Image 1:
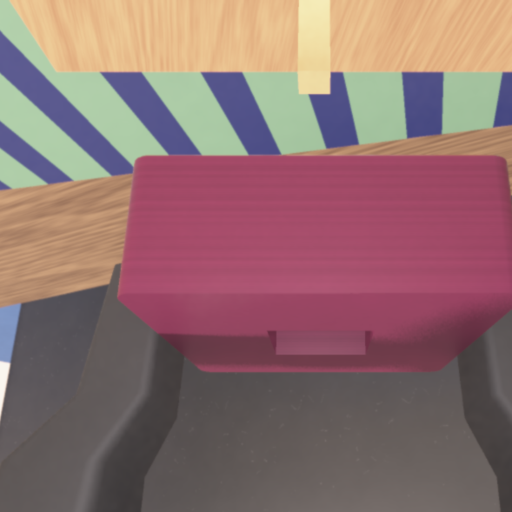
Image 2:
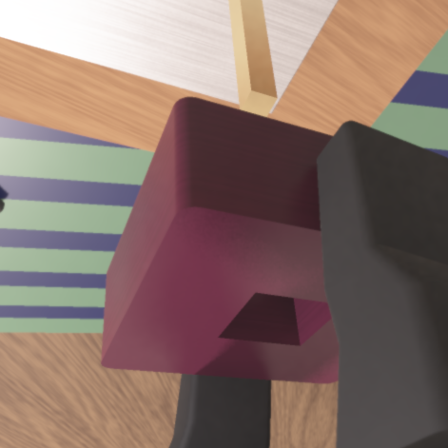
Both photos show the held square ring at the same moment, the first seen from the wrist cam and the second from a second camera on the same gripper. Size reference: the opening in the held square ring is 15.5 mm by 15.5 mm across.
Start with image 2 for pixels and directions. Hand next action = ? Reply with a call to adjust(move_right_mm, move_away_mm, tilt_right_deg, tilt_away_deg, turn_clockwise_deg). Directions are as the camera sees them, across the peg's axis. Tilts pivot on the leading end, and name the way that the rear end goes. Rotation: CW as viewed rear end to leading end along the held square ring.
adjust(1.1, 2.1, 0, 0, 0)
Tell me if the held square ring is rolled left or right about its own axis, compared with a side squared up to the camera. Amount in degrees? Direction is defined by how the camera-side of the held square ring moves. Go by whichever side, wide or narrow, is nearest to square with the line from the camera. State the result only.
Right, 29°
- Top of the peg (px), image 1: (314, 82)
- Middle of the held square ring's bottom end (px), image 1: (320, 237)
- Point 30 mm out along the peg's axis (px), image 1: (313, 223)
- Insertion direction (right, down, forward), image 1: [0.00, -0.95, 0.30]
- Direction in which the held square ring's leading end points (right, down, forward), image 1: [0.00, -0.95, 0.30]
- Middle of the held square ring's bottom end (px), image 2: (268, 228)
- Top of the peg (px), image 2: (258, 105)
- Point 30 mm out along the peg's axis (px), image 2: (273, 217)
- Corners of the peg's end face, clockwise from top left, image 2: (251, 90), (277, 98), (265, 118), (240, 111)
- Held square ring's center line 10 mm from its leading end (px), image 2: (274, 276)
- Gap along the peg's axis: 33.8 mm
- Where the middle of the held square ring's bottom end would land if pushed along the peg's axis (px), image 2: (252, 98)
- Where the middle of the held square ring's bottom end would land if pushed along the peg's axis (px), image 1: (320, 74)
